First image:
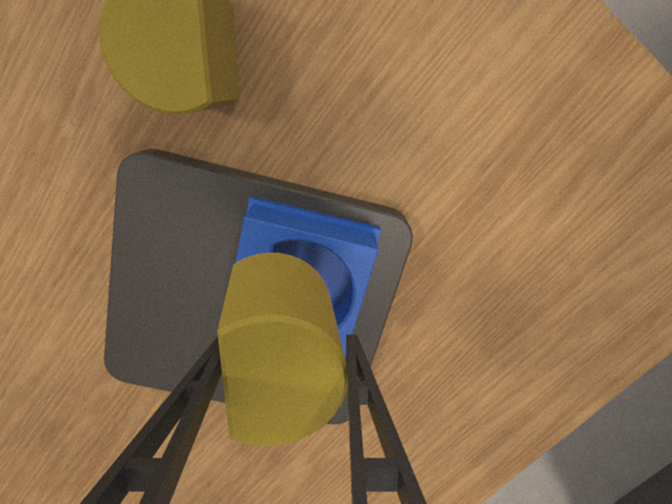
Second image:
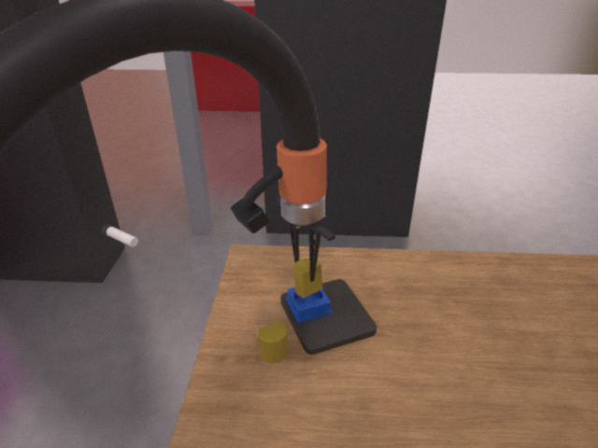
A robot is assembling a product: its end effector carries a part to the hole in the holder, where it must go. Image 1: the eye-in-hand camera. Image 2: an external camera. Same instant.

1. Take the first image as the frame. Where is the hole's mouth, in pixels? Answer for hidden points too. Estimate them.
(297, 294)
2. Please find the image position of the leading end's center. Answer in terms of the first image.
(271, 306)
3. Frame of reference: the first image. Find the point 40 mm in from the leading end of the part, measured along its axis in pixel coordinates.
(270, 379)
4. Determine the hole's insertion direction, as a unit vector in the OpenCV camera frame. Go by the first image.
[0.01, -0.36, 0.93]
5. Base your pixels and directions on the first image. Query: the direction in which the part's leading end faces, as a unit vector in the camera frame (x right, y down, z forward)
[-0.12, -0.36, 0.92]
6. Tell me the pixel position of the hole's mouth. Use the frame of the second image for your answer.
(308, 295)
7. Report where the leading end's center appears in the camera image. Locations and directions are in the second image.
(309, 290)
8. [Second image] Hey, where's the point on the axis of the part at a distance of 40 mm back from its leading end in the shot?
(307, 267)
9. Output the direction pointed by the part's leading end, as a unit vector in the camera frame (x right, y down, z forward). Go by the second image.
[0.08, 0.89, 0.45]
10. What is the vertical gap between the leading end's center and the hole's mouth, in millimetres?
17 mm
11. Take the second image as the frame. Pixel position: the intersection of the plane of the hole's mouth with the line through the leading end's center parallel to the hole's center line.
(309, 299)
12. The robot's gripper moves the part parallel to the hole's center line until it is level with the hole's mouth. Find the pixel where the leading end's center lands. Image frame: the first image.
(278, 284)
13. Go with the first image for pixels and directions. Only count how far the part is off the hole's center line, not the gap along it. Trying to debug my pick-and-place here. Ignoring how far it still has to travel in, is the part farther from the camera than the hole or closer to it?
Closer
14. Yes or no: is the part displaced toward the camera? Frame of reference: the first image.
Yes
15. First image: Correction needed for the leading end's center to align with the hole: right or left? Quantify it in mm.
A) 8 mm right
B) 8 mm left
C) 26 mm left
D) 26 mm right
A
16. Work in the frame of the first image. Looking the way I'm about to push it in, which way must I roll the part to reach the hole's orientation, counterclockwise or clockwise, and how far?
Clockwise, 14°.
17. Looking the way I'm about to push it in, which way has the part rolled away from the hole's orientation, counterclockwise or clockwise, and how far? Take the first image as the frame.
Counterclockwise, 14°.
